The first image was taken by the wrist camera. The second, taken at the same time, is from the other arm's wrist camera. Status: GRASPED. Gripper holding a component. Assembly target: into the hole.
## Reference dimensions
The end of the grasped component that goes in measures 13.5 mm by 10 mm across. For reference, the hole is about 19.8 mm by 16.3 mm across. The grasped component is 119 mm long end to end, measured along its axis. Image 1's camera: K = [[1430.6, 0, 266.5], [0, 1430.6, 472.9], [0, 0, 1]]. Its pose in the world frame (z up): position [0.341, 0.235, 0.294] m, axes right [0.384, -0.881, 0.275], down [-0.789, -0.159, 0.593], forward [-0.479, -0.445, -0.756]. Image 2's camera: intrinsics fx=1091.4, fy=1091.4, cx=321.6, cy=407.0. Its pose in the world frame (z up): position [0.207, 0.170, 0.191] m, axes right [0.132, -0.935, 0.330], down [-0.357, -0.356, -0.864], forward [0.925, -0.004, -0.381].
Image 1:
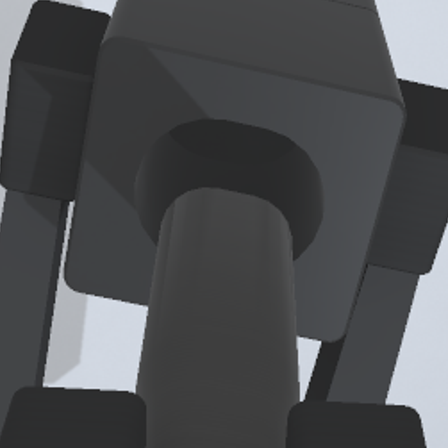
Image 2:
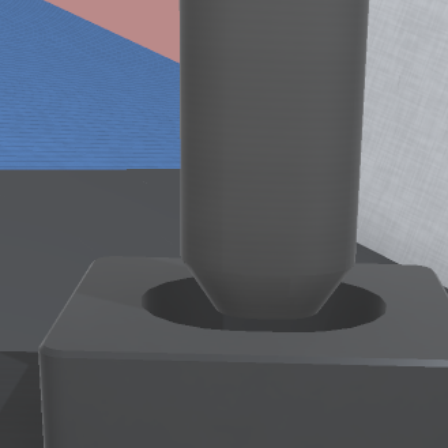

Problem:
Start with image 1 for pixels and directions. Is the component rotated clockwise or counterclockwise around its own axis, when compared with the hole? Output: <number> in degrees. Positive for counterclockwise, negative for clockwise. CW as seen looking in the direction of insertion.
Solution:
0

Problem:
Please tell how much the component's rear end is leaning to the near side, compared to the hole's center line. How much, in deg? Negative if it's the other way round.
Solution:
0

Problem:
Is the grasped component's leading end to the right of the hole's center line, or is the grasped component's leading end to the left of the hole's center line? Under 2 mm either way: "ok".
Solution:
ok

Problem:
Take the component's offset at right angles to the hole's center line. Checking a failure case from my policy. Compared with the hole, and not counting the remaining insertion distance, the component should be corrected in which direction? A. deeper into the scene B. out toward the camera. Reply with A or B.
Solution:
B

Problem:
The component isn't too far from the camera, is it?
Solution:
Yes, it is.
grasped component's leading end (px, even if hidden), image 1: (226, 223)
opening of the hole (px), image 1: (229, 199)
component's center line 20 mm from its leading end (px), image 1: (222, 302)
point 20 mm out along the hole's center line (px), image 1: (225, 277)
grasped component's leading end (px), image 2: (267, 308)
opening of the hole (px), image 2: (264, 301)
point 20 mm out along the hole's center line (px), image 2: (270, 40)
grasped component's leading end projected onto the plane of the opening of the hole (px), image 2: (267, 310)
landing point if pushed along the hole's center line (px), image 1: (226, 222)

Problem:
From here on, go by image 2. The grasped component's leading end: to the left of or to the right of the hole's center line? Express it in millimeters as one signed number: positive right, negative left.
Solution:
0.2

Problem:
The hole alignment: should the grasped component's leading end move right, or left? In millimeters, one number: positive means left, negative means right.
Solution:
0.2
